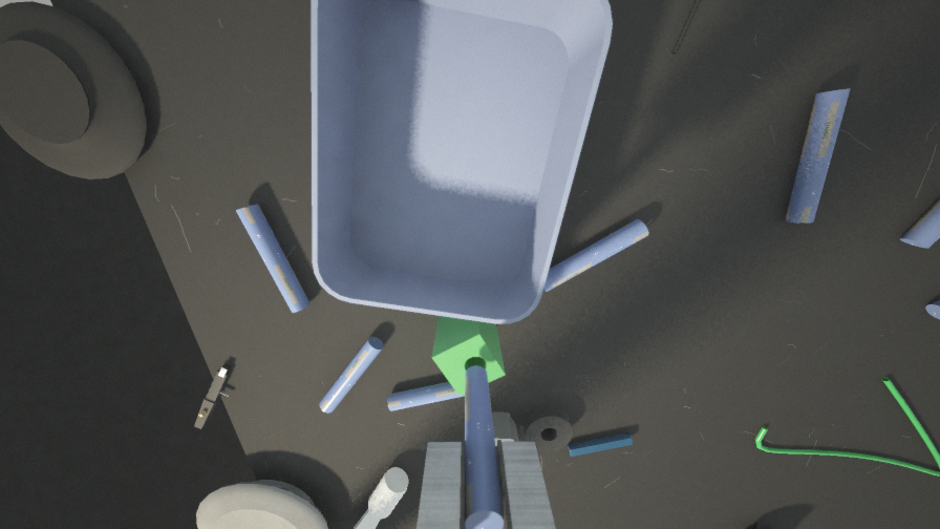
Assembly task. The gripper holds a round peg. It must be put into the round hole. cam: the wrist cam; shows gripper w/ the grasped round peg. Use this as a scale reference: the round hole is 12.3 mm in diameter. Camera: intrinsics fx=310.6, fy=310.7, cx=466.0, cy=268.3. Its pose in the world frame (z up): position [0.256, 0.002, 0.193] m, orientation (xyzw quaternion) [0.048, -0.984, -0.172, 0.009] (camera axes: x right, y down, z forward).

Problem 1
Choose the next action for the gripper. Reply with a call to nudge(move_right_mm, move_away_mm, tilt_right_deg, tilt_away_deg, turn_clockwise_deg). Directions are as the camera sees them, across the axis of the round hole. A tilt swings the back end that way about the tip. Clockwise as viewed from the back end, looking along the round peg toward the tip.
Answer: nudge(0.0, 0.0, 0, 0, 0)
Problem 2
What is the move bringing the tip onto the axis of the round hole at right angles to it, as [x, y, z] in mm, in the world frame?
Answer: [0.0, 0.0, 0.0]
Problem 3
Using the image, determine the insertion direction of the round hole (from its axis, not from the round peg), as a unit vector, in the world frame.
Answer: [0.00, 0.00, -1.00]
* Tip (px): (476, 375)
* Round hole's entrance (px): (475, 366)
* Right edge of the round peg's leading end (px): (487, 374)
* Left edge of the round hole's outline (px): (464, 366)
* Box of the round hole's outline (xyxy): [464, 356, 486, 375]
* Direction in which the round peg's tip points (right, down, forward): [-0.01, -0.33, 0.94]
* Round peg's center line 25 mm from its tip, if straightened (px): (477, 412)
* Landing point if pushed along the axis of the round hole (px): (475, 366)
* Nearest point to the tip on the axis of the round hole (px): (476, 375)
